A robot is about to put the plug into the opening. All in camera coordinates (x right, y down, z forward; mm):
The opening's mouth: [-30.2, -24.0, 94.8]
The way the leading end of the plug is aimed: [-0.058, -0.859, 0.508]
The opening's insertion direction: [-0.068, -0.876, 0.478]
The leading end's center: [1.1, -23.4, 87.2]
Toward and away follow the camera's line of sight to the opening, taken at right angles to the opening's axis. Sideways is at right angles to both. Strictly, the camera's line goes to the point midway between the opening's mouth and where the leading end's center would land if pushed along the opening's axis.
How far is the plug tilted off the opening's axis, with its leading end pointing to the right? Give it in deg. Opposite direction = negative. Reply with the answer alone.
+1
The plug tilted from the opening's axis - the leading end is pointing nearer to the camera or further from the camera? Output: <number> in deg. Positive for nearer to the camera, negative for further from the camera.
-2
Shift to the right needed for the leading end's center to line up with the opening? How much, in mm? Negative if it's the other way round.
-30
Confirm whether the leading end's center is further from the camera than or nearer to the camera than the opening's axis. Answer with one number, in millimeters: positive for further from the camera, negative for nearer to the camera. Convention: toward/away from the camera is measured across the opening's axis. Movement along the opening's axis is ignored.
-11
